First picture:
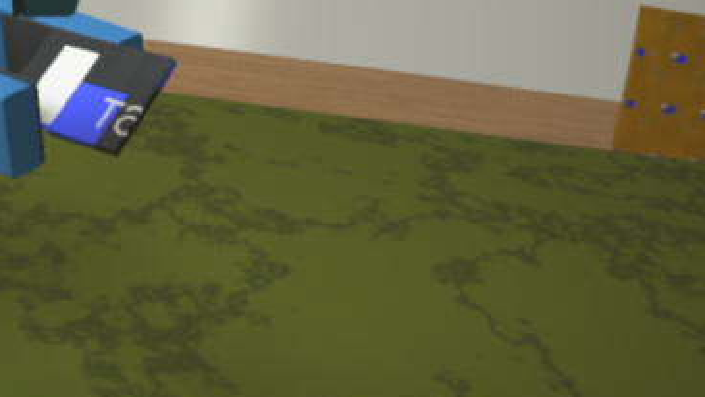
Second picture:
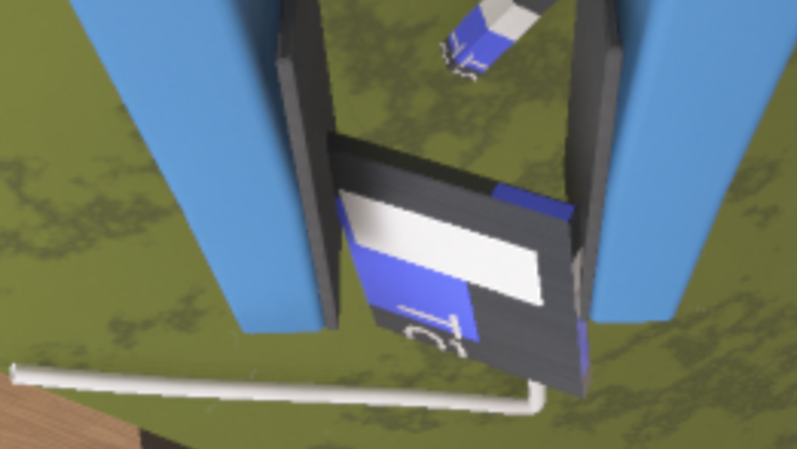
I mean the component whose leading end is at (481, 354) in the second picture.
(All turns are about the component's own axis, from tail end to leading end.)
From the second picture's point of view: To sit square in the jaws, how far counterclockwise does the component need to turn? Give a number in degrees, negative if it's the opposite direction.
27
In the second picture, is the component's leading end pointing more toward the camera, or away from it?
Away
